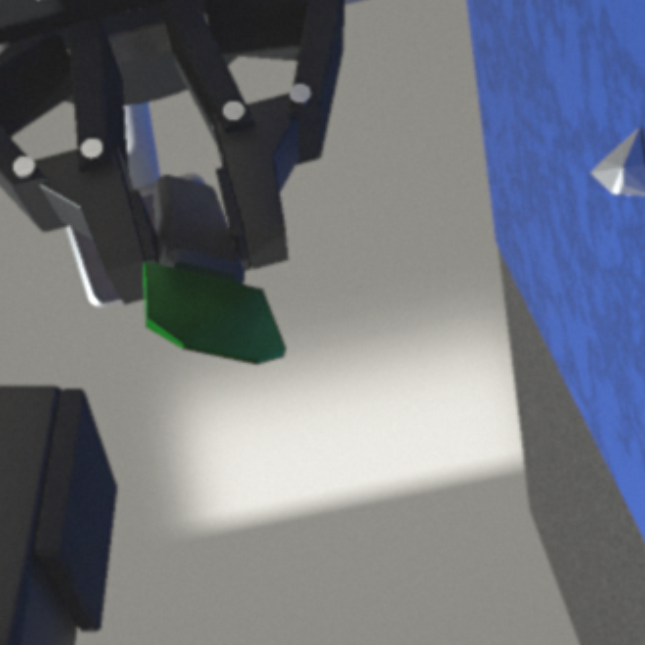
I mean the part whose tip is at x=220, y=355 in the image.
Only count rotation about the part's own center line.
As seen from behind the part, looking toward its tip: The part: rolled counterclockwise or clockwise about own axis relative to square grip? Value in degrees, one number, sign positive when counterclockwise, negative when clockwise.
+30
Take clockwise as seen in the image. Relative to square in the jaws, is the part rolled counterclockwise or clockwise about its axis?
clockwise
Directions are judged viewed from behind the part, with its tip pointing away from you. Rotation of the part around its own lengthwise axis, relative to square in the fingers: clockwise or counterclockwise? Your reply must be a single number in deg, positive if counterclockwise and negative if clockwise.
+30
